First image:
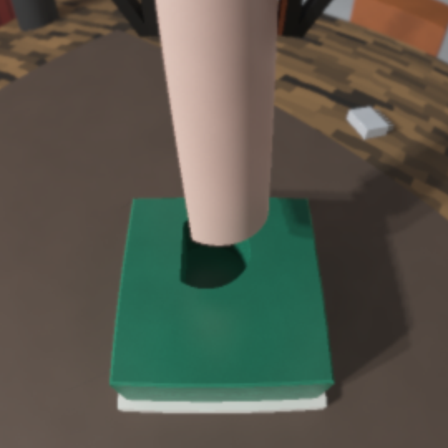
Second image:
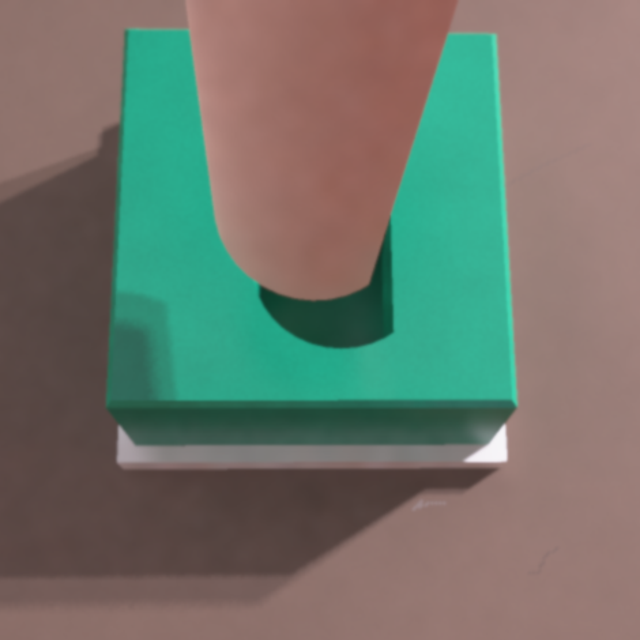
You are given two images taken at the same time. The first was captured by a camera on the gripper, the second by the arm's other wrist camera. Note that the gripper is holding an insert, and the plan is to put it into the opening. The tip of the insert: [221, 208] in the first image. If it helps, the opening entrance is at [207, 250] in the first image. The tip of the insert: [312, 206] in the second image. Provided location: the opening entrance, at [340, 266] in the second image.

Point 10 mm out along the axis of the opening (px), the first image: [206, 235]
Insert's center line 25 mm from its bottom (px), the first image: [216, 148]
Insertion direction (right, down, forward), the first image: [-0.03, 0.51, 0.86]
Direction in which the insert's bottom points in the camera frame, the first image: [0.03, 0.58, 0.81]
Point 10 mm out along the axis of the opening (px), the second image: [342, 239]
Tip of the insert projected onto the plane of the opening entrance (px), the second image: [312, 272]
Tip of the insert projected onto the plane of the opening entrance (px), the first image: [220, 247]
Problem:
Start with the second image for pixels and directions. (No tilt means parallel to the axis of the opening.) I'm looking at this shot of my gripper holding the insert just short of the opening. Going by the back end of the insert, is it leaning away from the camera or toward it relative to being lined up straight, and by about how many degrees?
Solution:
Toward the camera, 5°
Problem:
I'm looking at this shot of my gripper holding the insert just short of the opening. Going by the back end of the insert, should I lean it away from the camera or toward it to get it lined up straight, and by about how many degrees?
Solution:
Away from the camera, 5°
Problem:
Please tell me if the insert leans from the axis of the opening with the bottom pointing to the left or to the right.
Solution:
Left
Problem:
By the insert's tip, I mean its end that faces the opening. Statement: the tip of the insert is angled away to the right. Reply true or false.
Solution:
false
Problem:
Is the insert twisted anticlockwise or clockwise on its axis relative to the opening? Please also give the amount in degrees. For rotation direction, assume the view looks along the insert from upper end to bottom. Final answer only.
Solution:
0°
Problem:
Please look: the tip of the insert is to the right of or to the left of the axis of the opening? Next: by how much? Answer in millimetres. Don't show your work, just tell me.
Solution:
5.2 mm left
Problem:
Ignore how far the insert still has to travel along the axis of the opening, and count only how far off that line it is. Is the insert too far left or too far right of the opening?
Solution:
left
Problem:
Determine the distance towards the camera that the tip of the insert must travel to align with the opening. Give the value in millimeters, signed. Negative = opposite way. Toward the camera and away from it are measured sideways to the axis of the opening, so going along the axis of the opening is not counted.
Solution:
-1.6
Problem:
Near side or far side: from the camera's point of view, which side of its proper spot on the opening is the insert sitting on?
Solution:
Near side
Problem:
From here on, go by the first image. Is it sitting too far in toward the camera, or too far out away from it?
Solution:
Too far out away from it
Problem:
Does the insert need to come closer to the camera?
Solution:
Yes.
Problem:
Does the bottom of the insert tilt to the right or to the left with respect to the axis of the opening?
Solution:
Right
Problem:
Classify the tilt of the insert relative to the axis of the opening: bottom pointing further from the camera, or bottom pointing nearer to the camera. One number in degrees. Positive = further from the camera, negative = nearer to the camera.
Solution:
-5
